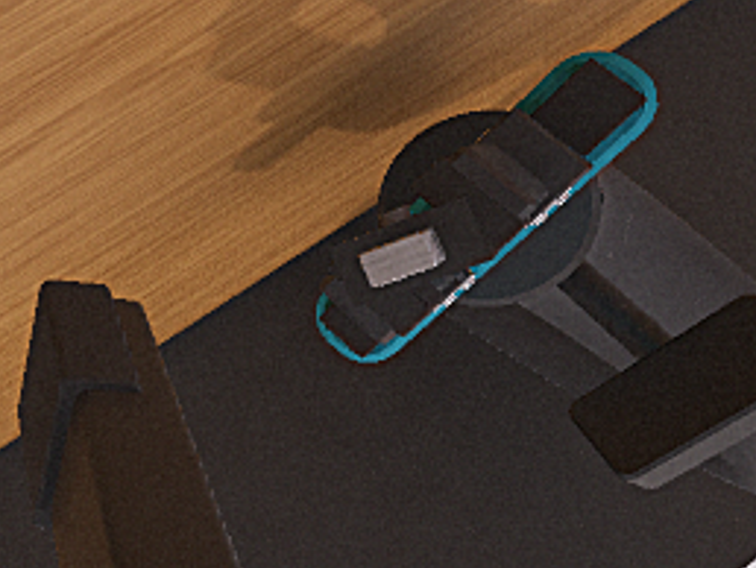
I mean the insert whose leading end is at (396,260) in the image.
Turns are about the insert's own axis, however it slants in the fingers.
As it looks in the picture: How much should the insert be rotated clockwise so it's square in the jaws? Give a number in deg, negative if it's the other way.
-24
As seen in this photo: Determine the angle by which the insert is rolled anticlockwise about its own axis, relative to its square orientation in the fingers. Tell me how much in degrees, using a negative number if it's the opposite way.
-24
